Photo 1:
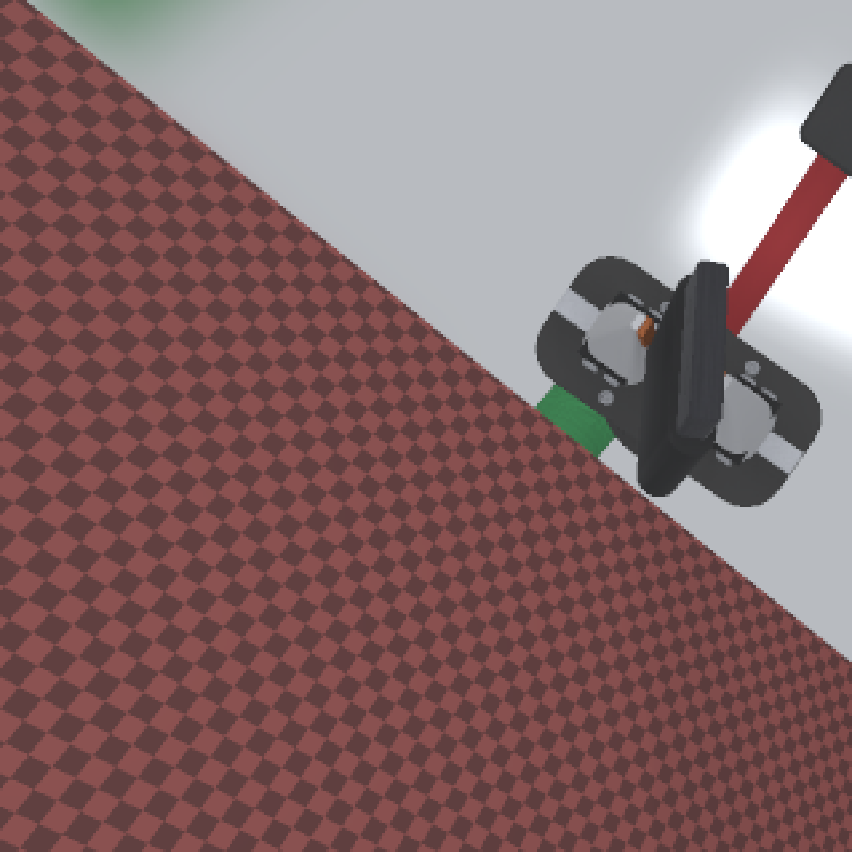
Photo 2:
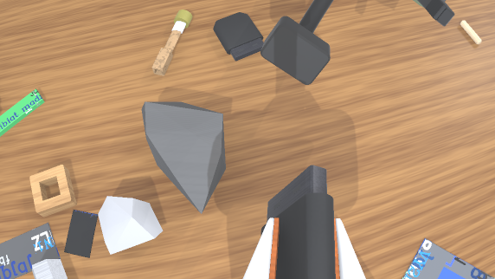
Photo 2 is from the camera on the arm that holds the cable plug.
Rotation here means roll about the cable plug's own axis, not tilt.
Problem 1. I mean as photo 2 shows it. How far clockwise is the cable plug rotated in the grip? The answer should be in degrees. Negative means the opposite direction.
29
